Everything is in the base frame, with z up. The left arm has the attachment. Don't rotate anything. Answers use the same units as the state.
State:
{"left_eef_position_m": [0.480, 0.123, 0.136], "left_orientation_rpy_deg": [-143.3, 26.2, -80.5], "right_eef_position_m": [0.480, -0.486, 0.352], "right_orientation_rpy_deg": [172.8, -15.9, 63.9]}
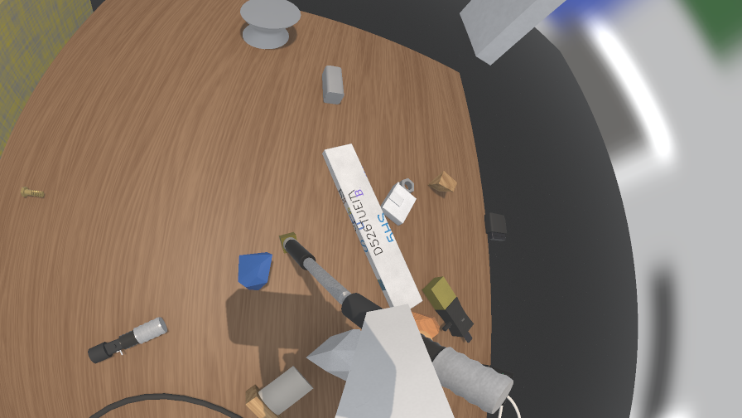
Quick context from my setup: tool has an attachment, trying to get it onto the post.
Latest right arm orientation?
[172.8, -15.9, 63.9]
